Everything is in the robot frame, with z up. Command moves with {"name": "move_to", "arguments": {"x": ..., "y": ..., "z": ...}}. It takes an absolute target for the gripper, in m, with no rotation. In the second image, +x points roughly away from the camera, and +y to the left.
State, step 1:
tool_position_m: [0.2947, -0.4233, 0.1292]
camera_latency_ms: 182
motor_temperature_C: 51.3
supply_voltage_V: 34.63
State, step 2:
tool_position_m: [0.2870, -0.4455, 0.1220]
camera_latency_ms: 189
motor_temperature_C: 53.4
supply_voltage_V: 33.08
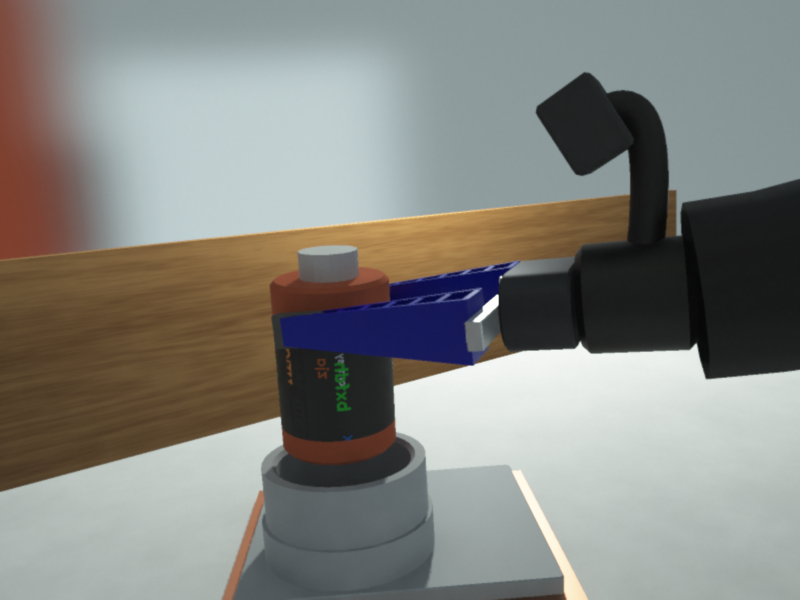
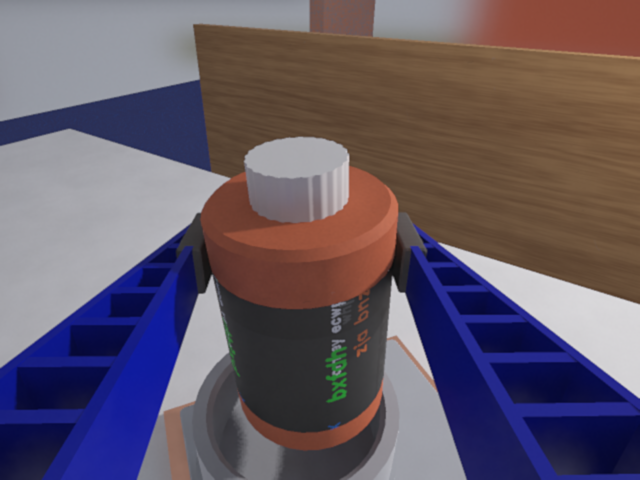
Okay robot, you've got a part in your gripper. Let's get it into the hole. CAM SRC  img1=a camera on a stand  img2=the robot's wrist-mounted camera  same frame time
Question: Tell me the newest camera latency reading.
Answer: 189 ms
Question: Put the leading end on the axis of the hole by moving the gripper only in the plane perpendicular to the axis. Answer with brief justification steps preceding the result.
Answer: Now at [0.2870, -0.4455, 0.1220]
Move by [-0.0038, 0.0052, 0.0000]
x: 0.2870 - 0.0038 = 0.2832
y: -0.4455 + 0.0052 = -0.4403
z: 0.1220 + 0.0000 = 0.1220
=> {"name": "move_to", "arguments": {"x": 0.2832, "y": -0.4403, "z": 0.1220}}
